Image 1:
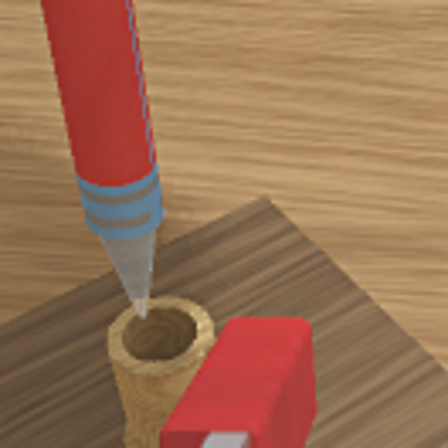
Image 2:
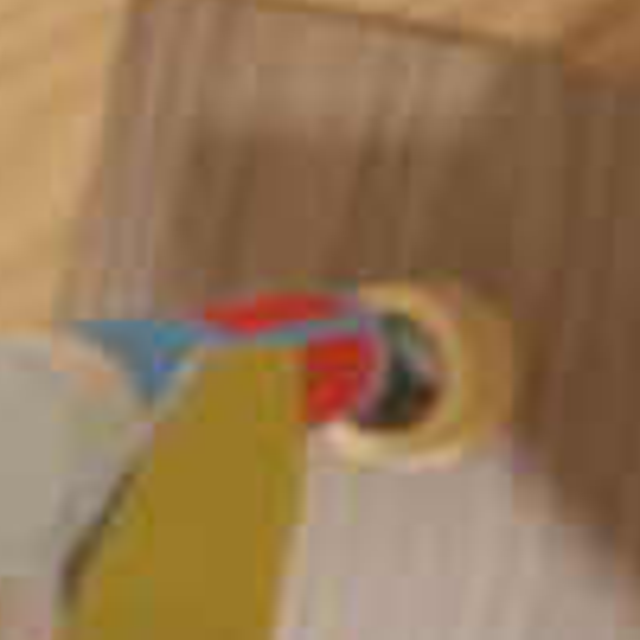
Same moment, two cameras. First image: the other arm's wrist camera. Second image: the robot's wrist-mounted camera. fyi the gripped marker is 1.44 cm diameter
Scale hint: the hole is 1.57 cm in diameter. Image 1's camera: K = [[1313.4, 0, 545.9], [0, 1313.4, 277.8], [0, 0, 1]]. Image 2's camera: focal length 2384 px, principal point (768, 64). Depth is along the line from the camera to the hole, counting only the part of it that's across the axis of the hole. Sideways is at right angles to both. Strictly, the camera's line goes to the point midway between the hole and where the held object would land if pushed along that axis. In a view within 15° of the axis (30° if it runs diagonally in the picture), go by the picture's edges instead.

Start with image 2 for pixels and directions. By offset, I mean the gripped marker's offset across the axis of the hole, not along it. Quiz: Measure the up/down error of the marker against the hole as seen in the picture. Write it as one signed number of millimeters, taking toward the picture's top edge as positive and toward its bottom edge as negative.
+3.4 mm
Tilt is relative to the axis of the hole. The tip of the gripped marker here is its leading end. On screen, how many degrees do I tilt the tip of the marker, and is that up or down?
3°, down
